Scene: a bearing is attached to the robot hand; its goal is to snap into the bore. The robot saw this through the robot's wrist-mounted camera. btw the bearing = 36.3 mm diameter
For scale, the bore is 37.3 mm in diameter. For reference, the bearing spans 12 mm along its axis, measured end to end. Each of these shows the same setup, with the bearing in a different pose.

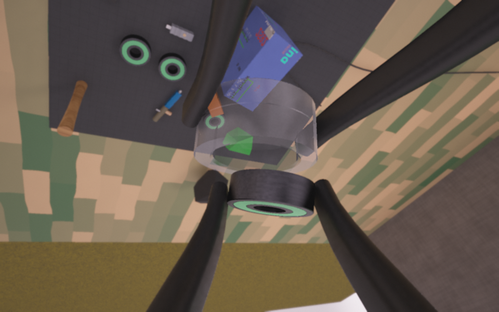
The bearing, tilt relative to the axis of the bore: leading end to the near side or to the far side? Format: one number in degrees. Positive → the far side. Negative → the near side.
0.5
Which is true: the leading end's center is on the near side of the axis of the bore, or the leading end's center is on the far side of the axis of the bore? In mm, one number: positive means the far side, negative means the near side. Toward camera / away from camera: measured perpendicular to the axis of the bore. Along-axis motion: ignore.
2.5

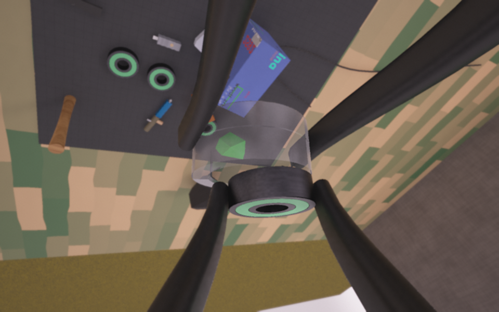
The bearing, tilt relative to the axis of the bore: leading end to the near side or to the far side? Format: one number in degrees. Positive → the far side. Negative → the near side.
4.8
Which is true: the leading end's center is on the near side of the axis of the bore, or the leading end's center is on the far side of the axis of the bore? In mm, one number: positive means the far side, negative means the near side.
-3.0

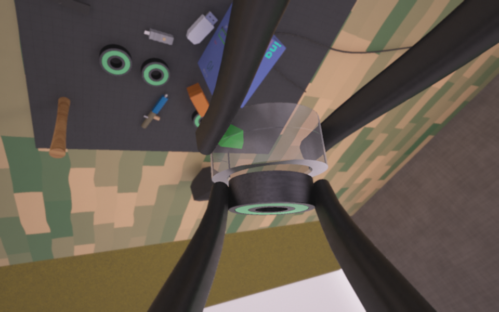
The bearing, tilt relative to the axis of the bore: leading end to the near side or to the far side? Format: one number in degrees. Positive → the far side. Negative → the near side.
3.4

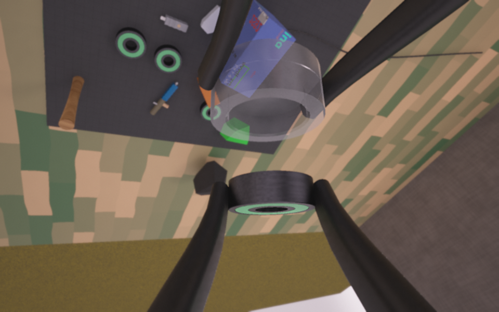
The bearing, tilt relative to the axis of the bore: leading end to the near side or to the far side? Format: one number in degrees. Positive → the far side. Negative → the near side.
0.0
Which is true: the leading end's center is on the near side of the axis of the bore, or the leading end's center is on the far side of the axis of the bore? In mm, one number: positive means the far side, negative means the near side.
0.0

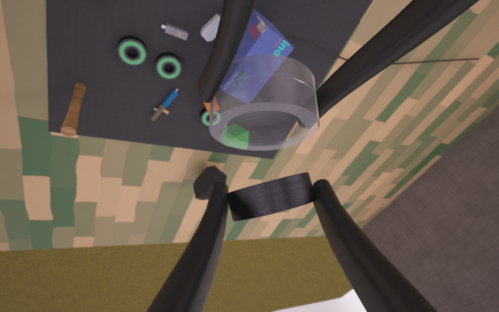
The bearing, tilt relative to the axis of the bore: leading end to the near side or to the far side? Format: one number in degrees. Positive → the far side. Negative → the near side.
-12.2
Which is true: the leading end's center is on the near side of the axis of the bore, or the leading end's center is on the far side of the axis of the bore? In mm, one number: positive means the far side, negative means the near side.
-6.5
